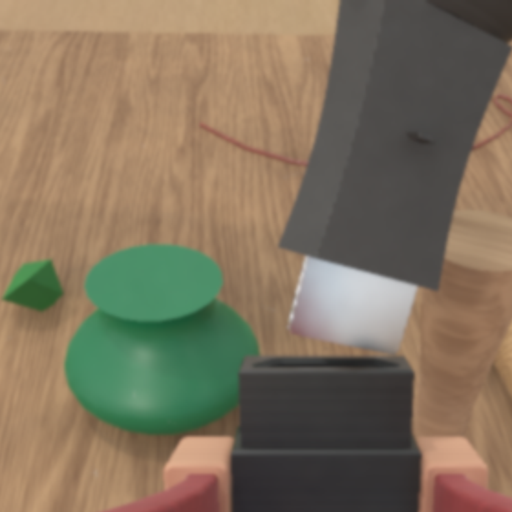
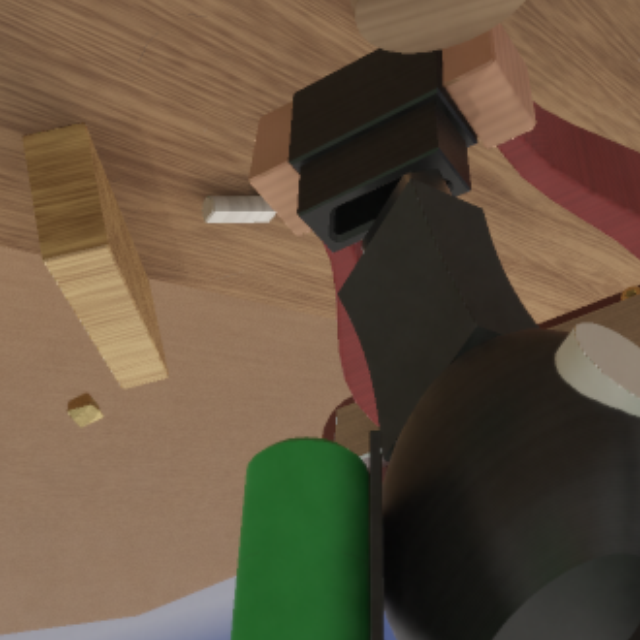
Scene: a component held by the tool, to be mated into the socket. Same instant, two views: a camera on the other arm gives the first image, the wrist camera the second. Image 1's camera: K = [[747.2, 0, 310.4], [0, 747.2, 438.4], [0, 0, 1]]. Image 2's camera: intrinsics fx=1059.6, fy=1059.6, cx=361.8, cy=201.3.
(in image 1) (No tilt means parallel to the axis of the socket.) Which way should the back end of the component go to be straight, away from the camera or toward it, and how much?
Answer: Toward the camera, 5 degrees.

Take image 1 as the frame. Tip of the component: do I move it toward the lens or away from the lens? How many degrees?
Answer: Away from the lens, 5°

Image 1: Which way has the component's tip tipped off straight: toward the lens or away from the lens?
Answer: Toward the lens, by 5°.

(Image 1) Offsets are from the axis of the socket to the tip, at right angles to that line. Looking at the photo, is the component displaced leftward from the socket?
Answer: No

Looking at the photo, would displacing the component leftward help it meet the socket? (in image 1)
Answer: Yes

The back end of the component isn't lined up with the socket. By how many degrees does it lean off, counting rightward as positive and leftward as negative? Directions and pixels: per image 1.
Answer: +15°

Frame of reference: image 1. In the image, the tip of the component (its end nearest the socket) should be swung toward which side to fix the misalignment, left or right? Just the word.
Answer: right
